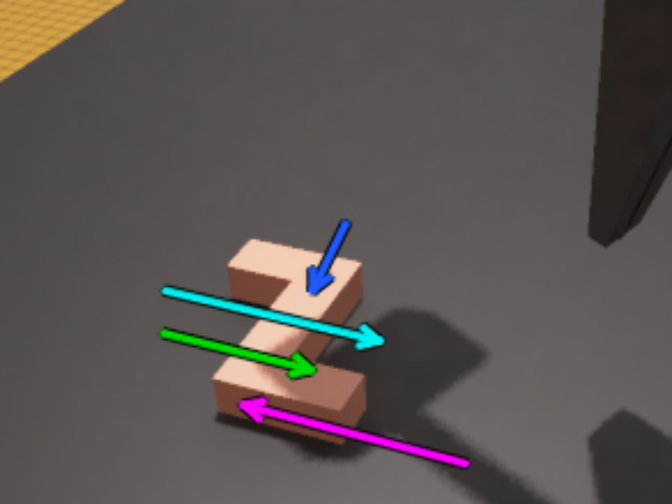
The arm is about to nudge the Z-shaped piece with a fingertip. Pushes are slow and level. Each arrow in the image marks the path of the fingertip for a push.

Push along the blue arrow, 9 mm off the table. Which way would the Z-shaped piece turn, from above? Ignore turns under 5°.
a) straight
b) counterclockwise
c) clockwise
a
